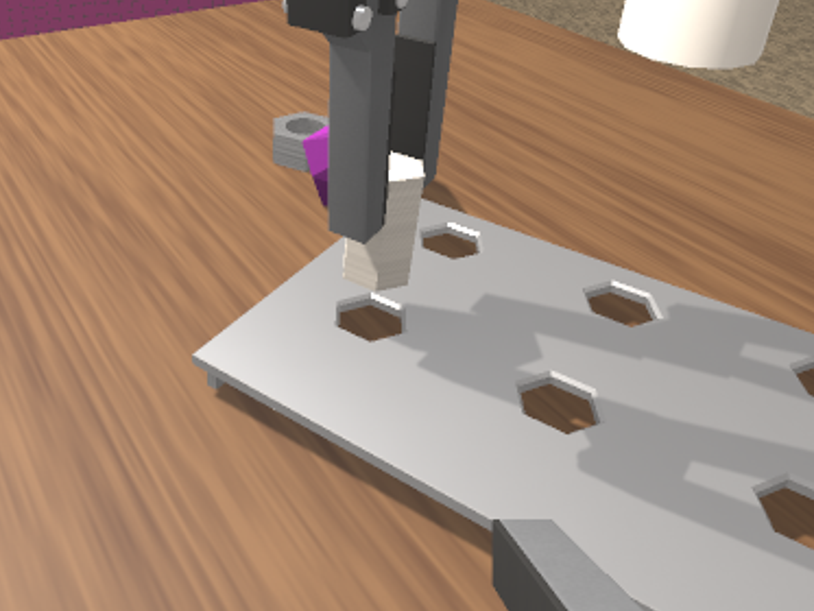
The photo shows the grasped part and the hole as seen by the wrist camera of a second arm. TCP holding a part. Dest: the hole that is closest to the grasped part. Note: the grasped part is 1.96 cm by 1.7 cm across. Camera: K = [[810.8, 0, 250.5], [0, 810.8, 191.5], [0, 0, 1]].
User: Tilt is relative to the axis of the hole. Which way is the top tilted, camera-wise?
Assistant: Away from the camera.
